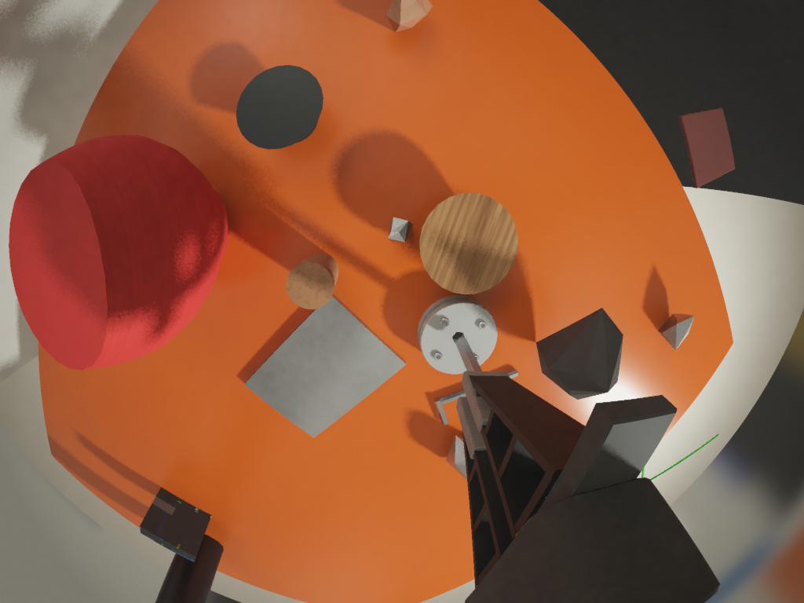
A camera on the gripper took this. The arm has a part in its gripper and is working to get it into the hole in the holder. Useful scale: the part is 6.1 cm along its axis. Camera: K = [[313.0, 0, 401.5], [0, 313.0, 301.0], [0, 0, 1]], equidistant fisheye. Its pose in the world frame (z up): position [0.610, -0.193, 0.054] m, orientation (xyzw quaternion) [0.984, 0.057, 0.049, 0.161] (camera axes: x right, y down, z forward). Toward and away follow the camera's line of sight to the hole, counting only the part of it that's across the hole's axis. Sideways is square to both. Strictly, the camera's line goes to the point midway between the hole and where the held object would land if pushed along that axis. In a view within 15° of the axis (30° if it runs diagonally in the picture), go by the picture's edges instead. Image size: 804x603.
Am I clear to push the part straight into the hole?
No. Tilt the part's back end 2° right, pivoting on its leading end. Roll it 2° clockwise, as seen from its back end. Then slide it straight in.

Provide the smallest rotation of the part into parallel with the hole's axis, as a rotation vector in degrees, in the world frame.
[0, 3, 0]

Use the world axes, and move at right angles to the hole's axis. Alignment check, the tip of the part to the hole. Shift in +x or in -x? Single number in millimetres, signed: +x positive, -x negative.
0.0

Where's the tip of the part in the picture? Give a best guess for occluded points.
(461, 342)

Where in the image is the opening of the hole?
(458, 337)

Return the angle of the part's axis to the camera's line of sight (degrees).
29

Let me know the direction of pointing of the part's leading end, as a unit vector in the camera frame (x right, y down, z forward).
[-0.03, -0.32, 0.95]

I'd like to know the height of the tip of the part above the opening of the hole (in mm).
7.1

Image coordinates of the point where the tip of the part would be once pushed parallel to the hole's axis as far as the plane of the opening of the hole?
(458, 337)

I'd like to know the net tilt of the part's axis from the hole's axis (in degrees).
3
